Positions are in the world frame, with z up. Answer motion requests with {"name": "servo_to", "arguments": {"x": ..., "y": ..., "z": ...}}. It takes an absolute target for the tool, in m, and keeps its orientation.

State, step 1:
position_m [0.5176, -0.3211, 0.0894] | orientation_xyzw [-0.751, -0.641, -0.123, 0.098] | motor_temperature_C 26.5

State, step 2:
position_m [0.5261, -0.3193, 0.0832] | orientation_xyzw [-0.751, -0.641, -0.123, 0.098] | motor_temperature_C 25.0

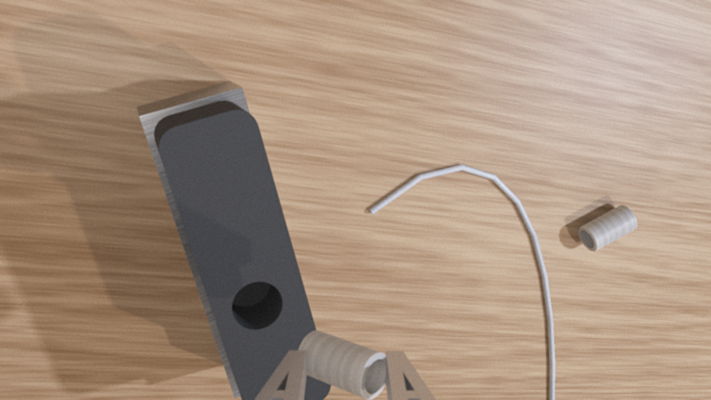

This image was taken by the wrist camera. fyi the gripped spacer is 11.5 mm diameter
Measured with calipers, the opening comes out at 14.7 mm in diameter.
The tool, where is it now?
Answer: [0.5261, -0.3193, 0.0832]
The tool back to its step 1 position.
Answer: {"name": "servo_to", "arguments": {"x": 0.5176, "y": -0.3211, "z": 0.0894}}
